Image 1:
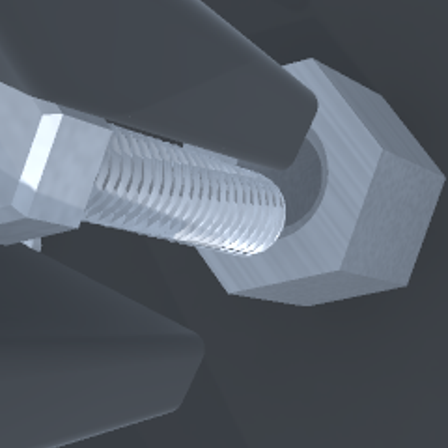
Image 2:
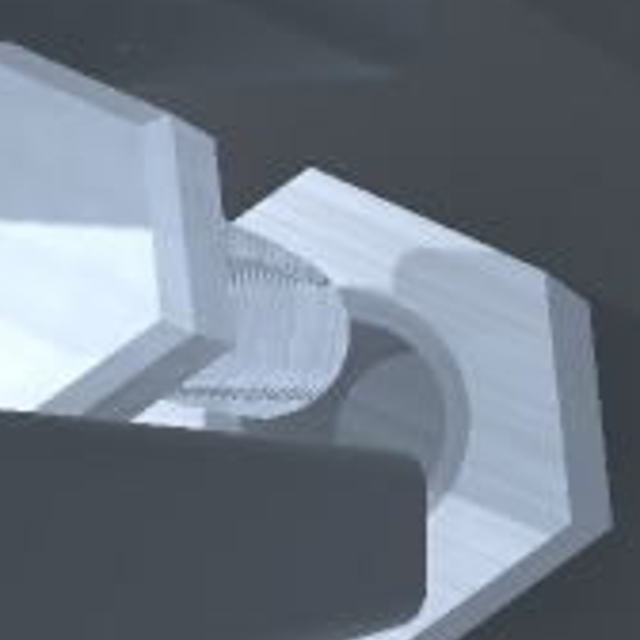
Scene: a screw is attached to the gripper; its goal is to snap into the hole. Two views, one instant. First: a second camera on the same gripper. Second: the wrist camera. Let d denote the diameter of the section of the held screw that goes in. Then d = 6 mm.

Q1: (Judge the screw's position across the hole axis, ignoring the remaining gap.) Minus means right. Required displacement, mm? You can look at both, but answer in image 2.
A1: -1.8 mm

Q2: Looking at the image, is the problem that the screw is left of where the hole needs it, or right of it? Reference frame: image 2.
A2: It's left of it.

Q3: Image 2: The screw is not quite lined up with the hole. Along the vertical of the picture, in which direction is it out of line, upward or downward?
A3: Upward

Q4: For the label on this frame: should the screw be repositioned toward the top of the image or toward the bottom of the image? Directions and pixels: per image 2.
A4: Bottom
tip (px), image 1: x=250, y=215
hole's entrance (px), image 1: x=269, y=176
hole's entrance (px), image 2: x=337, y=419
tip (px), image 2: x=265, y=333
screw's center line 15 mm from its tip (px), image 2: x=127, y=287
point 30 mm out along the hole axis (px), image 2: x=41, y=353
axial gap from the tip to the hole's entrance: 2.9 mm
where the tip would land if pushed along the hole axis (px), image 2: x=287, y=340
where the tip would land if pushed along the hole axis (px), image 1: x=272, y=221

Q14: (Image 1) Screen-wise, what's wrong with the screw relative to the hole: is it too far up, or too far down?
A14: It's too far down on the screen.

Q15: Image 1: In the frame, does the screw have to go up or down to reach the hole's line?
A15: It has to go up in the frame.

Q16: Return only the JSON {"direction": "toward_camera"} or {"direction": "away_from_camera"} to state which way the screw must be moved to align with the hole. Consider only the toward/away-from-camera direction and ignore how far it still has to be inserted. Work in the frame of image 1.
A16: {"direction": "away_from_camera"}

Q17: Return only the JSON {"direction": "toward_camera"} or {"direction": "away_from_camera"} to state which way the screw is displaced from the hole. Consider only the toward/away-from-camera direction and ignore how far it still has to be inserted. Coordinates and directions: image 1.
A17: {"direction": "toward_camera"}
